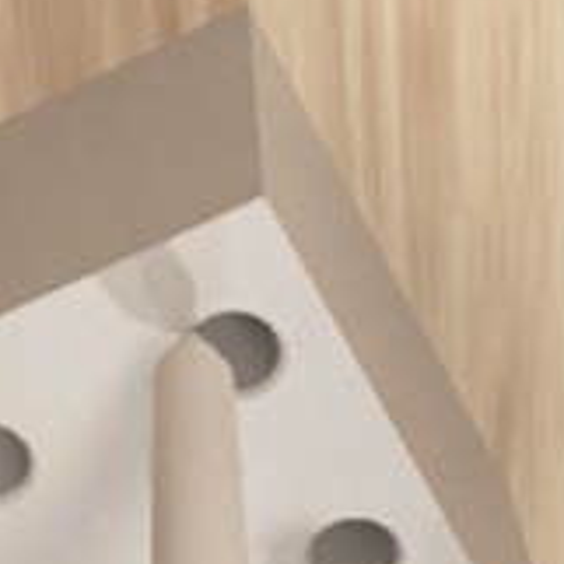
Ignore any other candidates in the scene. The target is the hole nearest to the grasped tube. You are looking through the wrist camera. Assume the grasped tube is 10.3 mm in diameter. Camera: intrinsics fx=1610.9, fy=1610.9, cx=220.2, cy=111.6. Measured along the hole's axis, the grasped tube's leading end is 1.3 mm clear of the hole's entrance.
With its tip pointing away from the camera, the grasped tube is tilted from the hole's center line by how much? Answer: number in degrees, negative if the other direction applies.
0.1
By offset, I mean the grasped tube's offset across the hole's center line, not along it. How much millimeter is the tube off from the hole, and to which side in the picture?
5.5 mm to the left
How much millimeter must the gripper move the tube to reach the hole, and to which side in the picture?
5.5 mm to the right
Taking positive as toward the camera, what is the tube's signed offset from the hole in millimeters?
+3.3 mm
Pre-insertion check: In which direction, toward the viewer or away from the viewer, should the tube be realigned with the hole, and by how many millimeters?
Away from the viewer, 3.3 mm
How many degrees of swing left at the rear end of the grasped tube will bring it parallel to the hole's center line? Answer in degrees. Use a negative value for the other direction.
1.7
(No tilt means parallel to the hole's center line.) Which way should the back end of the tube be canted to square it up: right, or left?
It should be canted left.
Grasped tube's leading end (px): (189, 340)
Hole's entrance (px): (232, 355)
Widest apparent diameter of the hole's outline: 96 px
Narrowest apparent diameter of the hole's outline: 81 px
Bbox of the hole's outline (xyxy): [184, 314, 280, 395]
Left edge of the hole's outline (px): (184, 356)
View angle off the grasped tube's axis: 32.8°
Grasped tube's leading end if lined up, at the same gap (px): (232, 361)
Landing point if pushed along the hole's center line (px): (189, 334)
